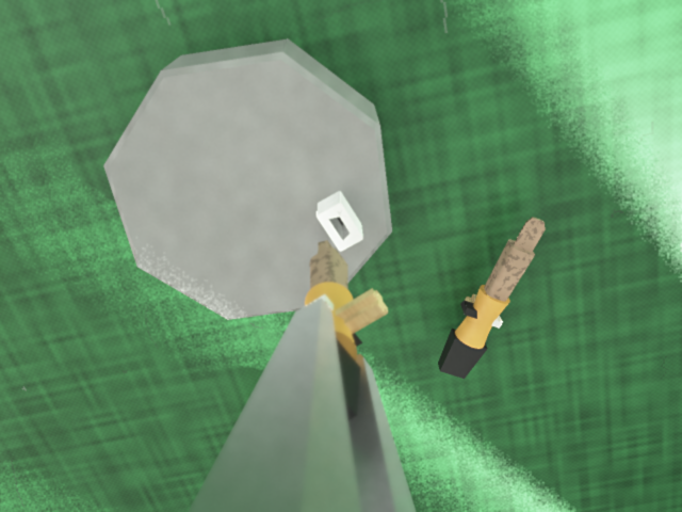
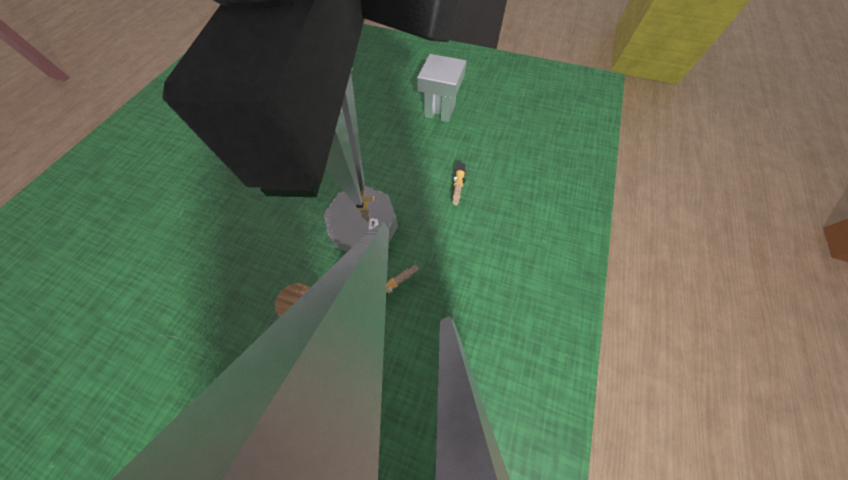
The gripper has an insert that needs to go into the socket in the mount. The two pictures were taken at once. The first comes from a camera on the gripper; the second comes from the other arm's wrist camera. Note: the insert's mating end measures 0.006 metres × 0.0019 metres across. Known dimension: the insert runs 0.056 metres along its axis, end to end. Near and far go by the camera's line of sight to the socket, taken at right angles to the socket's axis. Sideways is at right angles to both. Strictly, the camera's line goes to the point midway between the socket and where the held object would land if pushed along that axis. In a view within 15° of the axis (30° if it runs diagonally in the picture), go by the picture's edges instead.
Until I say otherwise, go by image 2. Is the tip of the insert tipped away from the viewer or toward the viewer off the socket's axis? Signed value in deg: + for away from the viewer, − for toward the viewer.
0
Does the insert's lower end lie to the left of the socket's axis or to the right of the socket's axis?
Left
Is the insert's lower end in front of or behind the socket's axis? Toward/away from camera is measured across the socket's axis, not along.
Behind
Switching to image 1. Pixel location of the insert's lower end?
[328, 246]
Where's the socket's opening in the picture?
[340, 227]
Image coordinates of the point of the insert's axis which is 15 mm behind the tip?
[329, 276]
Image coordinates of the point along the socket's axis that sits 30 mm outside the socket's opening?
[343, 288]
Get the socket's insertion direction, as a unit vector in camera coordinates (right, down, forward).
[-0.02, -0.45, 0.89]
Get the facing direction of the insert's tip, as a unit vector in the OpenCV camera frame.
[-0.02, -0.45, 0.89]
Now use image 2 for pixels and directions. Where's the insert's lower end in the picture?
[368, 220]
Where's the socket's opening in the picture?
[372, 223]
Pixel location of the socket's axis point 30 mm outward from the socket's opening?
[366, 206]
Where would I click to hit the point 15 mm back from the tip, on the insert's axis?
[364, 211]
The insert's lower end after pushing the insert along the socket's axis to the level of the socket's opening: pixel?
[369, 223]
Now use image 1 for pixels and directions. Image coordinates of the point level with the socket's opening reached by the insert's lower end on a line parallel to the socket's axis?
[328, 234]
